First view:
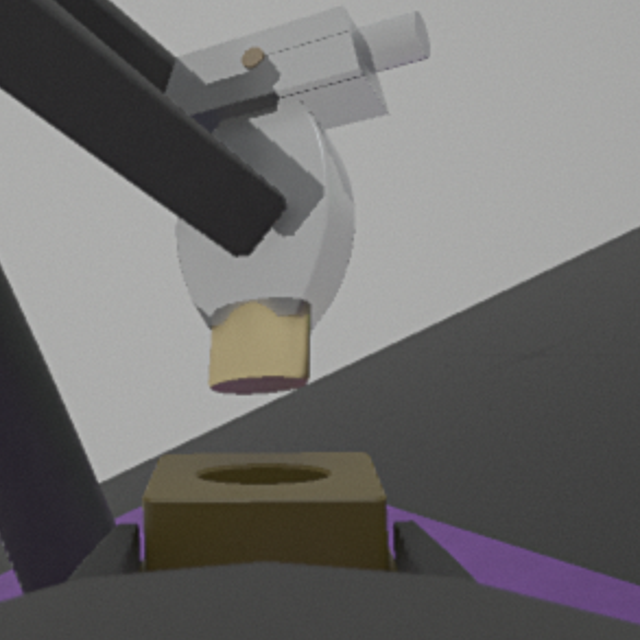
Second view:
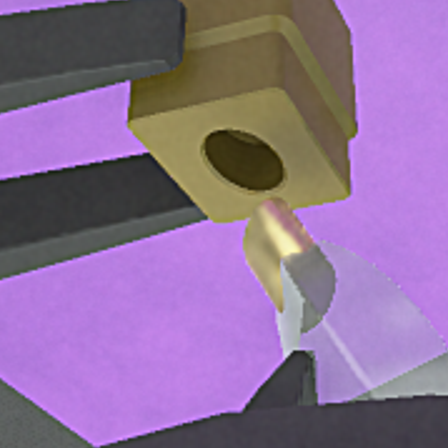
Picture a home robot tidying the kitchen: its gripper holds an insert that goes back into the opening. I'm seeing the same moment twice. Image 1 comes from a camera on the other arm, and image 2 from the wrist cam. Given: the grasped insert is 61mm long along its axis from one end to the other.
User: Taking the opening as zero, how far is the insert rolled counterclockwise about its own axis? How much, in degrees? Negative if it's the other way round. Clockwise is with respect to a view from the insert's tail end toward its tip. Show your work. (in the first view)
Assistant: Across its tip, its midline runs from [212, 390] to [305, 380]
Matched to the opening, that would run from [206, 382] to [309, 388]
So it's rolled about 26° clockwise
Final answer: -26

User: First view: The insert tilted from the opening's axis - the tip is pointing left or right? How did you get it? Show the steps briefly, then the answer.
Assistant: Tip at [257, 385]
50 mm back along its center line: [268, 100]
If it were straight, that would be at [241, 36]
The difference has a component of 26.6 px right
At about 6.46 px/mm, that's 26.6 / 6.46 = 4.1 mm
Its tail end leans asin(4.1 / 50) = 5° that way, so its tip points left
Final answer: left

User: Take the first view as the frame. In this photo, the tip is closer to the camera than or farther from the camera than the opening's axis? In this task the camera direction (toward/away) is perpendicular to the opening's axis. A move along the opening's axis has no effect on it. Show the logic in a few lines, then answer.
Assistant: The first view: tip at [257, 385], opening at [262, 473]
The second view: tip at [266, 232], opening at [244, 164]
Let g be the gap along the axis, d the offset away from the first view's camera, and s the offset to the right in the first view
s ≈ -0.1 mm
In the first view it looks 12.0 mm out along the axis: 0.96 g + 0.27 d = 12.0
In the second view it looks 2.9 mm across the axis (right is positive): 0.92 d + 0.4 s = 2.9
Solving: g = 11.6 mm, d = 3.2 mm
Final answer: farther

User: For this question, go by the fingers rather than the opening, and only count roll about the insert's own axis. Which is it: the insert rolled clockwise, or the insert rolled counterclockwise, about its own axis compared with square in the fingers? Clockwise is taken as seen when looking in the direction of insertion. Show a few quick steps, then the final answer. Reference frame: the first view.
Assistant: Across its tip, its midline runs from [212, 390] to [305, 380]
Square in the fingers, that would run from [208, 387] to [308, 384]
So it's rolled about 11° clockwise
Final answer: clockwise

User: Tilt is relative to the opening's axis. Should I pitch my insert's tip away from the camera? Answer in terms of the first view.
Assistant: Yes.

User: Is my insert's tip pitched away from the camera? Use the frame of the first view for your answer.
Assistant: No.

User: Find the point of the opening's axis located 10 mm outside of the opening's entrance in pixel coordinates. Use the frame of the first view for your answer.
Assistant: [259, 401]

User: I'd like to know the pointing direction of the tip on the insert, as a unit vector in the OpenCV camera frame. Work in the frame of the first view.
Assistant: [-0.10, 0.86, -0.50]

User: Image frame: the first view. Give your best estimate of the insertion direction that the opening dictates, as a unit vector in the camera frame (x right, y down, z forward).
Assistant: [0.04, 1.00, -0.02]

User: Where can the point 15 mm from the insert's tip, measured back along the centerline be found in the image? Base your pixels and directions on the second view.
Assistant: [324, 318]

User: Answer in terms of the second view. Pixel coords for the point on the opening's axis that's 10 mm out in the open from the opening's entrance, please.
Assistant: [244, 227]

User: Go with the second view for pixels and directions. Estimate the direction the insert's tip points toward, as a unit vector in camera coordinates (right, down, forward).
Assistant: [-0.51, -0.61, 0.61]

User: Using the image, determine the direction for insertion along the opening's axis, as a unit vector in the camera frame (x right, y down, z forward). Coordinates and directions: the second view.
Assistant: [-0.03, -0.78, 0.62]

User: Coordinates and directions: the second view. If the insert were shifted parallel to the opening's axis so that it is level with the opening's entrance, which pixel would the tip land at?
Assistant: [265, 158]

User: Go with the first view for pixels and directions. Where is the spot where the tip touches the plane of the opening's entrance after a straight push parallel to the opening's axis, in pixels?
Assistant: [261, 467]

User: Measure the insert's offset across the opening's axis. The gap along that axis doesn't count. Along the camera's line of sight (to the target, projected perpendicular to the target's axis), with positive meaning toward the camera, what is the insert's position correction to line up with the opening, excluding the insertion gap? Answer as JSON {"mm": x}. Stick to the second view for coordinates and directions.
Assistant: {"mm": -1.4}
